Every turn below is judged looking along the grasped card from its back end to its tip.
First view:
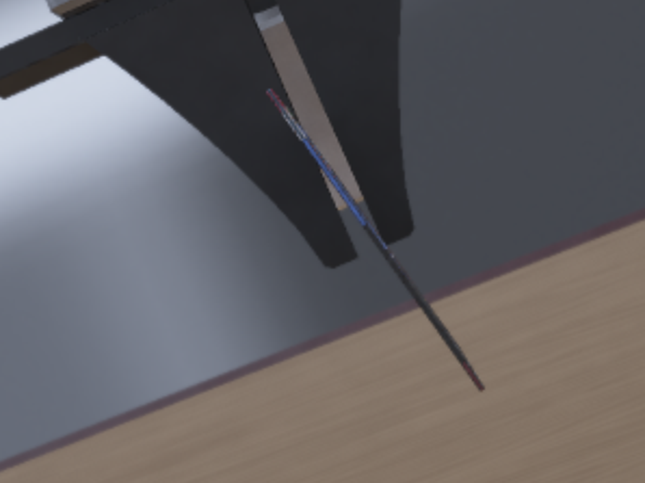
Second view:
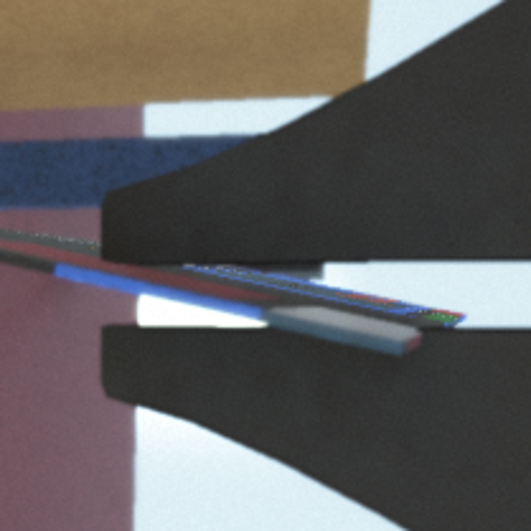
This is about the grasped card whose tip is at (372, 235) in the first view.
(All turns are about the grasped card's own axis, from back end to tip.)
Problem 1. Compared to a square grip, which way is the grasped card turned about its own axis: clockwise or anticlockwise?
Clockwise

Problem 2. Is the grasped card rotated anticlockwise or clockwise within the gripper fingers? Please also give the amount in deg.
Clockwise, 12 degrees
